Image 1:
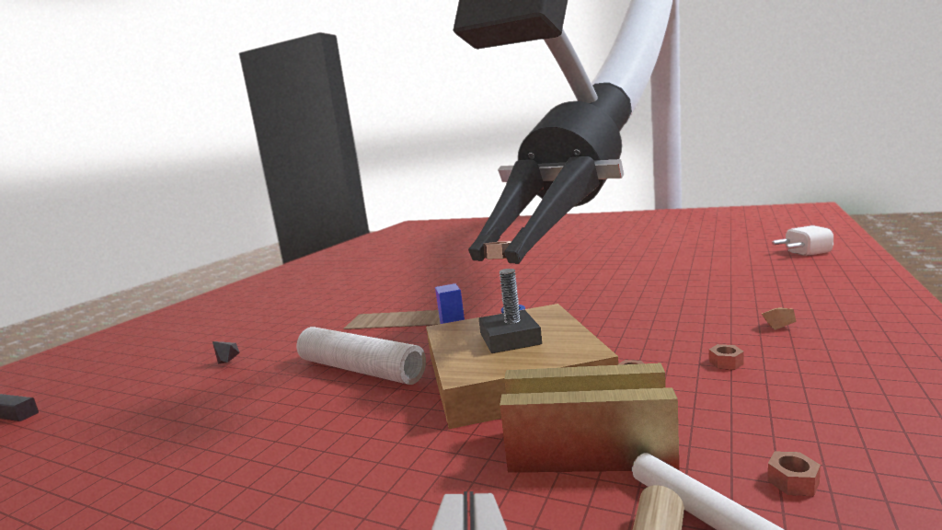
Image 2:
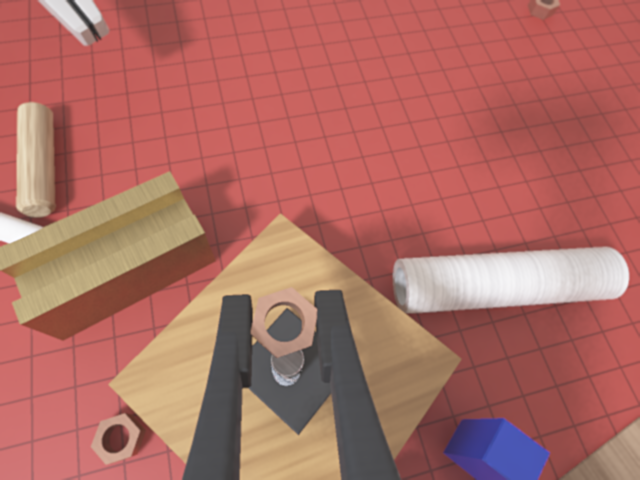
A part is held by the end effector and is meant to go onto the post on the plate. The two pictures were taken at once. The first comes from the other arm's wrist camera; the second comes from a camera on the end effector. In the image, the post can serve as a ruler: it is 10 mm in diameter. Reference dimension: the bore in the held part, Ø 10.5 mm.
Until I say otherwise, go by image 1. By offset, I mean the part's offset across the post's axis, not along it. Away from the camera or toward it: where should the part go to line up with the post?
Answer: Away from it
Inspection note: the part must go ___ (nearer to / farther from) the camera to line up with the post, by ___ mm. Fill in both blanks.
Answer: Farther from, 7 mm
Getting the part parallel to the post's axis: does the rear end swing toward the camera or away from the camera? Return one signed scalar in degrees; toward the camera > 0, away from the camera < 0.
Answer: +7.0
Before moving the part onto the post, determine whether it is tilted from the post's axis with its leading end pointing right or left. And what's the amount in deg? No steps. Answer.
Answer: left, 2.4 deg
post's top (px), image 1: (507, 270)
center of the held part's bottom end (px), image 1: (499, 257)
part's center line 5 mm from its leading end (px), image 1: (498, 248)
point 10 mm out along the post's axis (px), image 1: (505, 254)
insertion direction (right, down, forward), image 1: [0.12, 0.96, 0.24]
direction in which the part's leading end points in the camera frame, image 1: [0.07, 0.99, 0.12]
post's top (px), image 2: (287, 359)
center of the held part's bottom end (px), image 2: (283, 324)
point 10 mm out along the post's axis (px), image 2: (287, 354)
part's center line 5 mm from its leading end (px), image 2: (284, 322)
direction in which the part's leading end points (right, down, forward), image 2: [-0.11, 0.28, 0.95]
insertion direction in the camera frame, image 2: [-0.07, 0.39, 0.92]
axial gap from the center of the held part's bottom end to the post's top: 10 mm
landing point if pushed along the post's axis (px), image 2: (283, 331)
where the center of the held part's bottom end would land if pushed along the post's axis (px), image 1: (501, 274)
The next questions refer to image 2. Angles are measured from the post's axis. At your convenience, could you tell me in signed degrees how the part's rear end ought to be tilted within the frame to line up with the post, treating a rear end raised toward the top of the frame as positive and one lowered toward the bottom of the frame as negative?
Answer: +7.0°
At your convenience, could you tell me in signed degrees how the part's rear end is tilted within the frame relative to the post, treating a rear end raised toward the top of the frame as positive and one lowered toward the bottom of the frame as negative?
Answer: -7.0°
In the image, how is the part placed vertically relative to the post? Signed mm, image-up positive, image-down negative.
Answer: +8 mm
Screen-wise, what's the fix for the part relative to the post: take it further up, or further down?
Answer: Take it further down on the screen.
